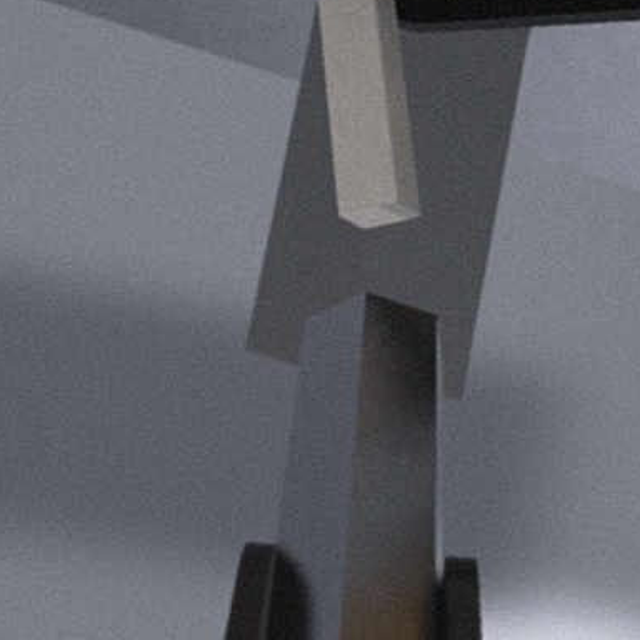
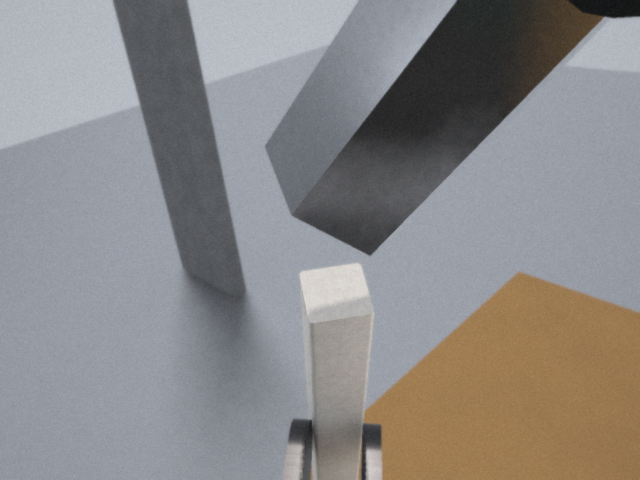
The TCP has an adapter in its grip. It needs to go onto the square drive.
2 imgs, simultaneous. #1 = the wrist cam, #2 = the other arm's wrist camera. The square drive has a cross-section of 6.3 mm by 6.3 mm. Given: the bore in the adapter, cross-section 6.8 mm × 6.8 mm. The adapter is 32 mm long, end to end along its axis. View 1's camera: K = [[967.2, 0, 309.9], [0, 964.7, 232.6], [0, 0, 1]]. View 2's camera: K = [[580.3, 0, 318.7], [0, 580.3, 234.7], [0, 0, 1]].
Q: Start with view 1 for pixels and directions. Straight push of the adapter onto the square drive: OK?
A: Not yet. Swing the adapter's tail end 7.1° right and 30.3° away from the camera, pivoting on its leading end. Roll it 18.1° counterclockwise, as seen from its tail end. Move the adapter 1.8 mm right. Then slide it straight on.
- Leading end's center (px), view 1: (374, 339)
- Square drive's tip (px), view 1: (380, 215)
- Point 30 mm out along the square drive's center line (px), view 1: (414, 533)
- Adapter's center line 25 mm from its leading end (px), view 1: (358, 590)
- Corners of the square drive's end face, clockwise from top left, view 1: (337, 214), (397, 200), (422, 216), (364, 229)
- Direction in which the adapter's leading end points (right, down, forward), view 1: [0.10, -0.70, 0.71]
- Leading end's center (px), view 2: (336, 189)
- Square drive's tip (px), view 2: (335, 291)
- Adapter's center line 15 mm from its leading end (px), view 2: (451, 47)
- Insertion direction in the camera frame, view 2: [0.01, 0.67, 0.74]
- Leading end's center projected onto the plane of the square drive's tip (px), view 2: (336, 277)
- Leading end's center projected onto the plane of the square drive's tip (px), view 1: (362, 218)
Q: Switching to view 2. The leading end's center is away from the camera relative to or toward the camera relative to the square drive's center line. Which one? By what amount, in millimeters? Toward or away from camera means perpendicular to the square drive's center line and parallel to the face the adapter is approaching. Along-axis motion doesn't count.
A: Away, 1.8 mm
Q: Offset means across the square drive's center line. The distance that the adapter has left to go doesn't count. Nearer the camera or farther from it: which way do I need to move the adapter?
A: Nearer the camera.
